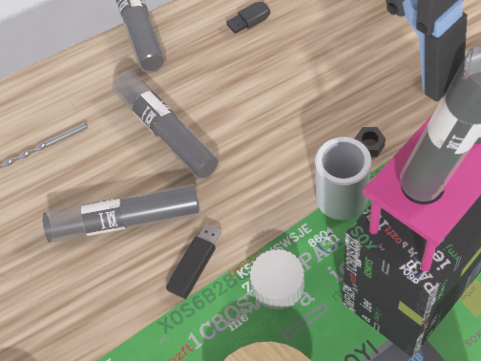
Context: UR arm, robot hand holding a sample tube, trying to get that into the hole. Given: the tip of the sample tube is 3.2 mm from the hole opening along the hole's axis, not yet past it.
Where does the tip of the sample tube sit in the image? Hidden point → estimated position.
(420, 182)
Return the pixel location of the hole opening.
(422, 184)
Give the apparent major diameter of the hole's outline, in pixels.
45
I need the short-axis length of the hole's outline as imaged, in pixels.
38
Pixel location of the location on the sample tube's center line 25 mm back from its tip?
(434, 159)
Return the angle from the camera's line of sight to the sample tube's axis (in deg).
30
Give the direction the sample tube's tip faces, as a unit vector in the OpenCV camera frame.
[-0.14, 0.44, 0.89]
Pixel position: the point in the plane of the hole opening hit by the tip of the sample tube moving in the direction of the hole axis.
(420, 185)
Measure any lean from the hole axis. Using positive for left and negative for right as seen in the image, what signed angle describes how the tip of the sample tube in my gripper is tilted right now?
10°
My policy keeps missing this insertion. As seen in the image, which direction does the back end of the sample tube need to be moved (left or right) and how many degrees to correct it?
Left, 10 degrees
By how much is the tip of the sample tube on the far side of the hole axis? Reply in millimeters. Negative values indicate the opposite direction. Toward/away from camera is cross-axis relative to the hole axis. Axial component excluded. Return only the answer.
-0.6
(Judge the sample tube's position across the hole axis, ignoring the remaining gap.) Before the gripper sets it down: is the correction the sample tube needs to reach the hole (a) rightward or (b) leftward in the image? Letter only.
a
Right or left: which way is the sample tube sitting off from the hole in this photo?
left
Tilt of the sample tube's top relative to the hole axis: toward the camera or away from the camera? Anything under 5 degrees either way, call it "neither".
neither
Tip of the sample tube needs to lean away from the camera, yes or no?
No
